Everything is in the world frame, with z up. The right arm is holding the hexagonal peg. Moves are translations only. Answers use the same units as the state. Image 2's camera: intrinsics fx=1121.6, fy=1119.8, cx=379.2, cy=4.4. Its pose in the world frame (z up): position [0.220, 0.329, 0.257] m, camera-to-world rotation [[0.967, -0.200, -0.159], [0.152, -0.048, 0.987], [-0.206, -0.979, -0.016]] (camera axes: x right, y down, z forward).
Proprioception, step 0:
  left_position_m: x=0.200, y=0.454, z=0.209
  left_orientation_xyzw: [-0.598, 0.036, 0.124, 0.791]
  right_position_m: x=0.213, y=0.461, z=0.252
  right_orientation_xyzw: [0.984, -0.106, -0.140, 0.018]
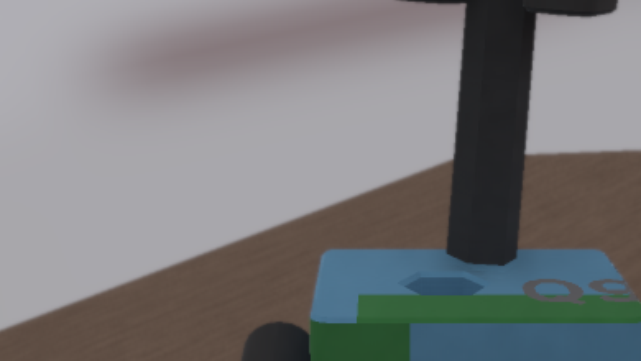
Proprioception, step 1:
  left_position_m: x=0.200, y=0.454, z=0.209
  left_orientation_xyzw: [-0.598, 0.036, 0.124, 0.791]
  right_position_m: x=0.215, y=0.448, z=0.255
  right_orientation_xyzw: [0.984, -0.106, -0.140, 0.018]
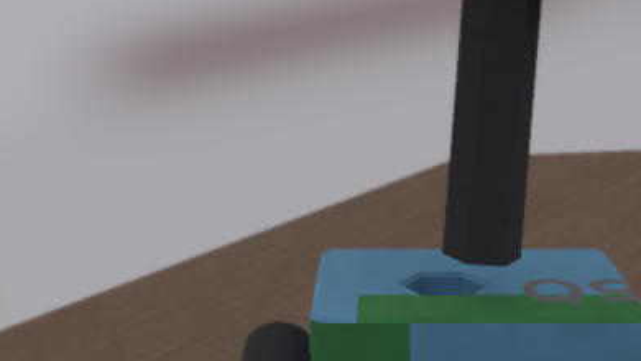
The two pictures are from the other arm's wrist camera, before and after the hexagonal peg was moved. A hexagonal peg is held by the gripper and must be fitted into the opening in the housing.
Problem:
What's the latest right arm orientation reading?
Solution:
[0.984, -0.106, -0.140, 0.018]
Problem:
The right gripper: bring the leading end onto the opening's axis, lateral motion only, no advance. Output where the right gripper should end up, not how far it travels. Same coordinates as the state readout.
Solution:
x=0.211, y=0.451, z=0.256
